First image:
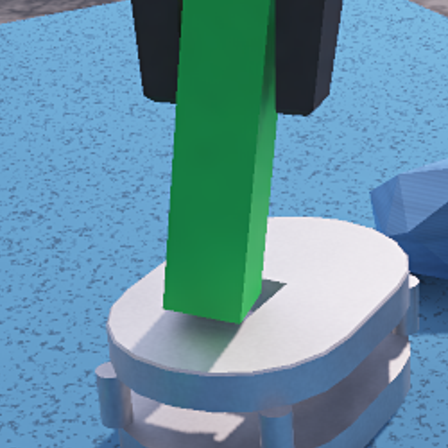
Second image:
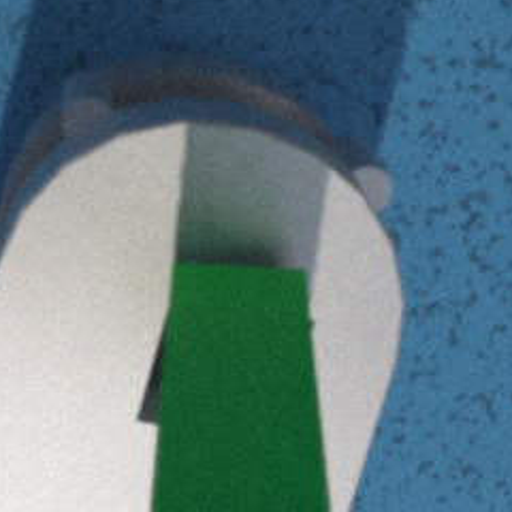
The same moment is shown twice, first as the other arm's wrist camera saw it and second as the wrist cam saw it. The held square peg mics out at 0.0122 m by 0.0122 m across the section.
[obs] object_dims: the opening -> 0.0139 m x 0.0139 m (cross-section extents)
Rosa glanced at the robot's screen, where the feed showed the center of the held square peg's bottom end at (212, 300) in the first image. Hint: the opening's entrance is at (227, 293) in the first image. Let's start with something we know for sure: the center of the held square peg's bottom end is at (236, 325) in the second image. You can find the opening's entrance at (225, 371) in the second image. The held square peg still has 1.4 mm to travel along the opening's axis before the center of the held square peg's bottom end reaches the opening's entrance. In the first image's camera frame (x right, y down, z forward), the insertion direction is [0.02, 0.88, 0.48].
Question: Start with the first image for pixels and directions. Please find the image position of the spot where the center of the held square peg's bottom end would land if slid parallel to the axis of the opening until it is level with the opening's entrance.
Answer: (213, 308)
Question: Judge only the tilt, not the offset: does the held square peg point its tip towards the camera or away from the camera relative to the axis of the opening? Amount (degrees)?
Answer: 2.0° towards
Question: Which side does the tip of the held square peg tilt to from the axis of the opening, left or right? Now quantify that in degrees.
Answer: 8.3° left
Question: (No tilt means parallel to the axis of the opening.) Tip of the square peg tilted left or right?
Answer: Left
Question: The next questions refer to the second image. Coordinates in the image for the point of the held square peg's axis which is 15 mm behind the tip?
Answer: (237, 430)
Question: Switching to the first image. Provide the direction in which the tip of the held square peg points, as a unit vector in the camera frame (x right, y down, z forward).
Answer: [-0.12, 0.90, 0.43]
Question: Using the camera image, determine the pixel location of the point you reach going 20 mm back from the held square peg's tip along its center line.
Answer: (222, 179)
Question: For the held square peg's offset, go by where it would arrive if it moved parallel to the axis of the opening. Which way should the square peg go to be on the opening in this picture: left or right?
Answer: right
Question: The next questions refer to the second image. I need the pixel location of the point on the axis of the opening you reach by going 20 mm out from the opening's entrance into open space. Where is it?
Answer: (256, 506)
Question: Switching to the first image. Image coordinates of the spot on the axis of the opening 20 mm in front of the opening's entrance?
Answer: (218, 176)
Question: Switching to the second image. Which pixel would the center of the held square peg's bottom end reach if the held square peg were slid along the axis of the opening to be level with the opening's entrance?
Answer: (234, 318)
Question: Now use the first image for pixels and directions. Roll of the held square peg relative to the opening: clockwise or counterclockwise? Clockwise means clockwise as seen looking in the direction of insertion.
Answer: Counterclockwise
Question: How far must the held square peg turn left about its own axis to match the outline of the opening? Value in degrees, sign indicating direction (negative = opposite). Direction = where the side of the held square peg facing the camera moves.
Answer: 14.7
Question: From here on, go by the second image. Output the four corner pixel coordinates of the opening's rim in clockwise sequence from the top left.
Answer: (173, 286), (316, 320), (275, 453), (135, 421)
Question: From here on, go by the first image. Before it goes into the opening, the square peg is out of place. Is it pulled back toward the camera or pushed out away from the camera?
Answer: Pulled back
